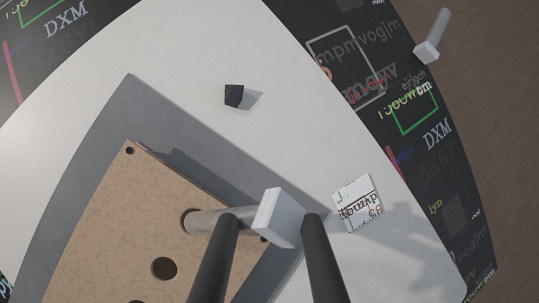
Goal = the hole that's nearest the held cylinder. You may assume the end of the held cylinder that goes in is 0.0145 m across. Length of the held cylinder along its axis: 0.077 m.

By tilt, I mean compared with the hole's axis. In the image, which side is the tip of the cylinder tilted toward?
Left
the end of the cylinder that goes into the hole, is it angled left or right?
left
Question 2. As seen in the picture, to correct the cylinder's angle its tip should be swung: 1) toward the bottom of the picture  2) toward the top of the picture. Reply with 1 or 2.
2
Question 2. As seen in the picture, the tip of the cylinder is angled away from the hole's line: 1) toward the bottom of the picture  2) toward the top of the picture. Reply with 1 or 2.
1
